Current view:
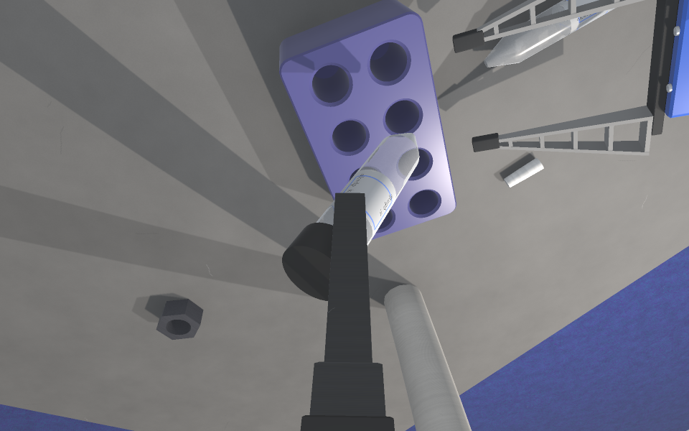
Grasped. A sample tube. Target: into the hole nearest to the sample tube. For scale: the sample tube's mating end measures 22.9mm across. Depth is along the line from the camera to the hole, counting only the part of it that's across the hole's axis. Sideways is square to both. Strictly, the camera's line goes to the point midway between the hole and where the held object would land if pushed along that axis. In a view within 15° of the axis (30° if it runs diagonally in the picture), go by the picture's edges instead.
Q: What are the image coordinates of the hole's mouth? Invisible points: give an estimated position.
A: (403, 118)
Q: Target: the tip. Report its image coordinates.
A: (410, 137)
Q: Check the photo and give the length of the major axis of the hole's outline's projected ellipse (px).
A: 36 px
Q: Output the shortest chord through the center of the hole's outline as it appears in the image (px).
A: 31 px
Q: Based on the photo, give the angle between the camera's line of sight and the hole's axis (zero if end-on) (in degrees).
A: 28 deg
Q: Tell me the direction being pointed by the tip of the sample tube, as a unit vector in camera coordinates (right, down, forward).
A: [0.43, -0.58, 0.69]
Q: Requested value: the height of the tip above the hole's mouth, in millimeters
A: 42.5 mm
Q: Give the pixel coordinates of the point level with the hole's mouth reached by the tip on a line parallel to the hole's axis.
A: (393, 109)
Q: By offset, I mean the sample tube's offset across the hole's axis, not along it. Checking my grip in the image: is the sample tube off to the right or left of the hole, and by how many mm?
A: Left, 2.1 mm
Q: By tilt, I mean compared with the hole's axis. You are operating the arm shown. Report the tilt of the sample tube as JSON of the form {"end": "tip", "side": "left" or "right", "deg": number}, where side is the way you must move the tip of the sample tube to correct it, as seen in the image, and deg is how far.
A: {"end": "tip", "side": "left", "deg": 29}
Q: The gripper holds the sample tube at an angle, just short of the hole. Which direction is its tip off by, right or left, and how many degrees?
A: Right, 29 degrees
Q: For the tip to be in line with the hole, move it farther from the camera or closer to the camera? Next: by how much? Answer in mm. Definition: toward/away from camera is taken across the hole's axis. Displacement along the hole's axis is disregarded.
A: Farther, 9.3 mm
